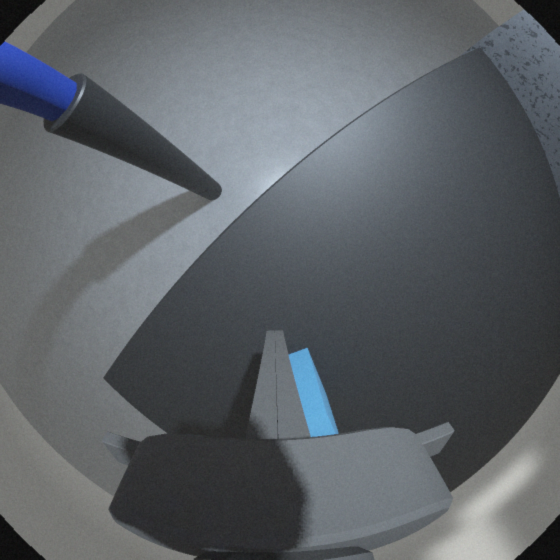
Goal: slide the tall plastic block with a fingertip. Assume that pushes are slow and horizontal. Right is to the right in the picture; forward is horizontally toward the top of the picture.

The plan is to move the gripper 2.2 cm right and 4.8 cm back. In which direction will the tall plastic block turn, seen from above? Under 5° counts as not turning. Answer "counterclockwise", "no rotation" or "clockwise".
no rotation
